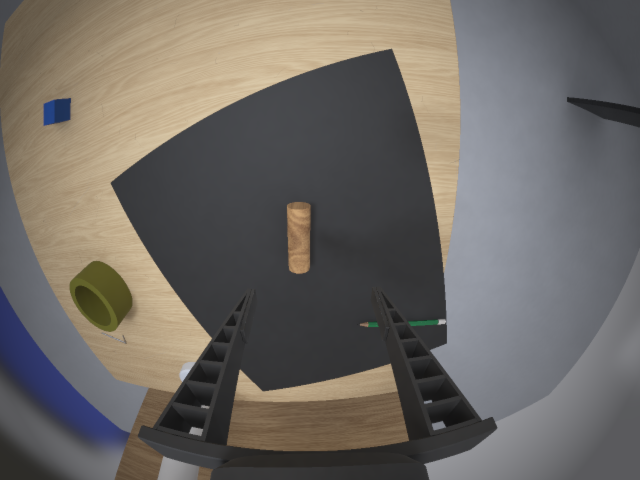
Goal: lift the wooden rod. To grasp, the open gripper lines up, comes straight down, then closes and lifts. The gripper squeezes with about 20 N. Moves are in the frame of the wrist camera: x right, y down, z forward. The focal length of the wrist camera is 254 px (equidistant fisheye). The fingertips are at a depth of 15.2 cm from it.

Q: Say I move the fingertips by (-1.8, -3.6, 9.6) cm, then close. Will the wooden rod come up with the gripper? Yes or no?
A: No

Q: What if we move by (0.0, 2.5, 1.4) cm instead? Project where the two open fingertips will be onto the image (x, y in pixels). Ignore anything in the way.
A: (263, 325) and (366, 323)

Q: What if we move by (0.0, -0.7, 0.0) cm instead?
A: (256, 284) and (371, 282)

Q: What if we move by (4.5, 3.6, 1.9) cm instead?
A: (327, 339) and (421, 332)

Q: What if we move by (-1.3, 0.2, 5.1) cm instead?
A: (256, 284) and (342, 283)

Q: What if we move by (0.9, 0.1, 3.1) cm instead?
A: (279, 288) and (375, 285)

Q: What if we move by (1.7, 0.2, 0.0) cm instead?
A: (283, 298) and (397, 294)

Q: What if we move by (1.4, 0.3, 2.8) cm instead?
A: (285, 292) and (382, 289)

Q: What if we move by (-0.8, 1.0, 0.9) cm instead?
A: (249, 306) and (356, 305)
